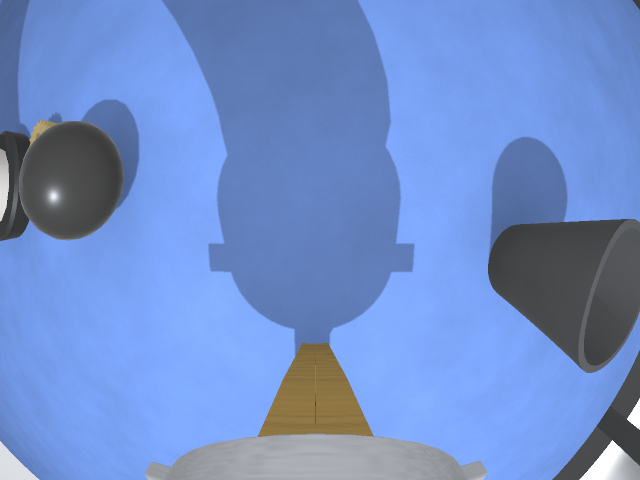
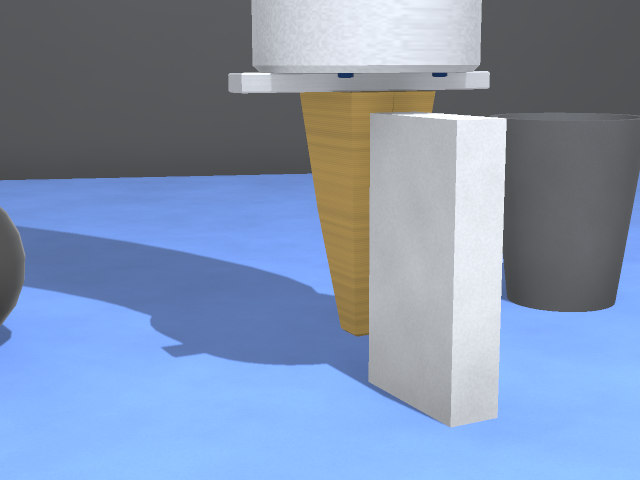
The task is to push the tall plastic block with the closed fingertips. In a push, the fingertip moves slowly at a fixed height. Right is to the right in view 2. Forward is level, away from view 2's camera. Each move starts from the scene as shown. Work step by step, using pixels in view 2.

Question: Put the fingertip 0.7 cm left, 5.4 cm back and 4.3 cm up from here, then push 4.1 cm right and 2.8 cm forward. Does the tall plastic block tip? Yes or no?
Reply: Center of mass: (431, 260)
Path: (348, 235) to (478, 219)
The push is 5.4 cm up, and the edge of the base is 0.9 cm past the center of mass.
Tipping takes table friction over about 0.2, and most tables have more.
Answer: Yes

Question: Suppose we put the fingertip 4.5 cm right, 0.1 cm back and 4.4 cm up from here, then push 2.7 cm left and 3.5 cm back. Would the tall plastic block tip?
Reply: Center of mass: (431, 260)
Path: (502, 205) to (433, 222)
The push is 5.5 cm up, and the edge of the base is 1.0 cm past the center of mass.
Tipping takes table friction over about 0.2, and most tables have more.
Answer: Yes.
